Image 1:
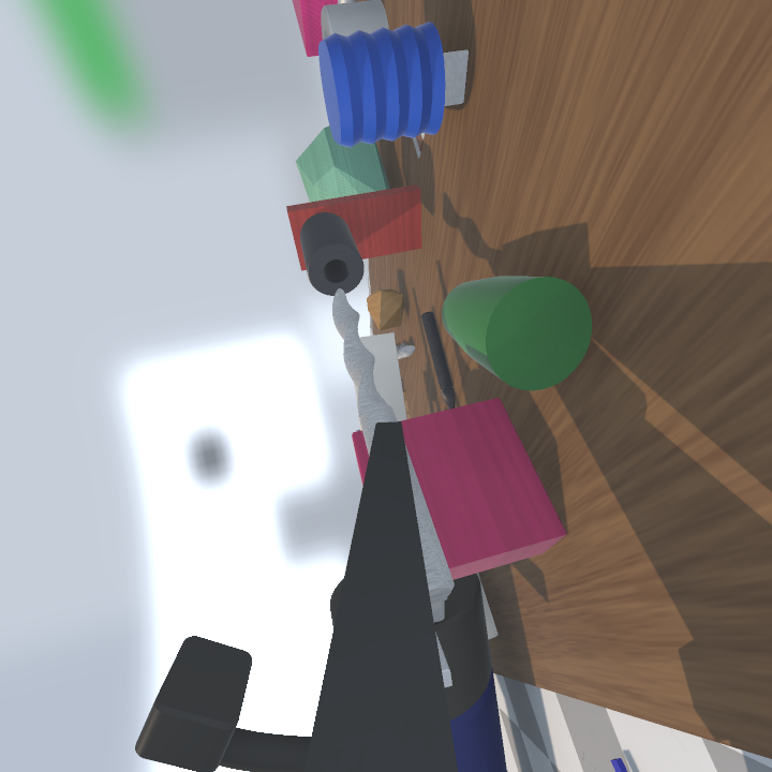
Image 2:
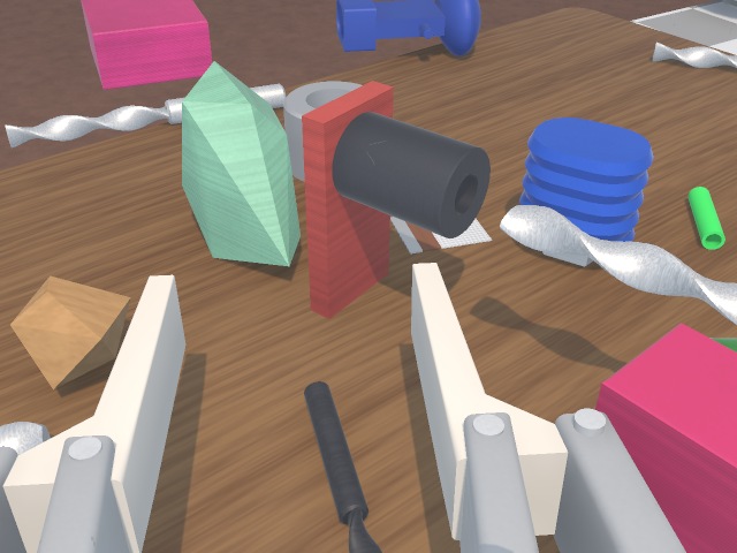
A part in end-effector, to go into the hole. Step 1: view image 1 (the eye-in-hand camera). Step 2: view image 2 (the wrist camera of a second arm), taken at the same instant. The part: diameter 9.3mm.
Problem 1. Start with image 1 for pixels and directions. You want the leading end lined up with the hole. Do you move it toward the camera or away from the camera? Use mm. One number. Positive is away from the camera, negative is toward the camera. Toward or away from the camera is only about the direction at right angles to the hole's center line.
-4

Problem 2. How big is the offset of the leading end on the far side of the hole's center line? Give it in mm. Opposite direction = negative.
4
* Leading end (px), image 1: (341, 299)
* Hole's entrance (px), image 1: (336, 271)
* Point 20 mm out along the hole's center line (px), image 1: (345, 299)
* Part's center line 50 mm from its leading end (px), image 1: (370, 393)
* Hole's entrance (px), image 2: (466, 194)
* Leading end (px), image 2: (510, 217)
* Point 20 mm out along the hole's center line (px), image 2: (545, 223)
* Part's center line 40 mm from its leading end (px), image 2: (693, 285)
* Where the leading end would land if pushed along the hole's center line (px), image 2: (457, 197)
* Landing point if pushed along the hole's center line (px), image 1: (335, 281)

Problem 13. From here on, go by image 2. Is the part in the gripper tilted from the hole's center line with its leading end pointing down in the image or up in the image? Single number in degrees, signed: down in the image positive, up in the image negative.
0

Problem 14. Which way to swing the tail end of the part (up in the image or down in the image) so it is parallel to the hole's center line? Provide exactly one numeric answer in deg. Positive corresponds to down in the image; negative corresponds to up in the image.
0

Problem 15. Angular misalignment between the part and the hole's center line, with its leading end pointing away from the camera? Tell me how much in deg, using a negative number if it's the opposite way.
0
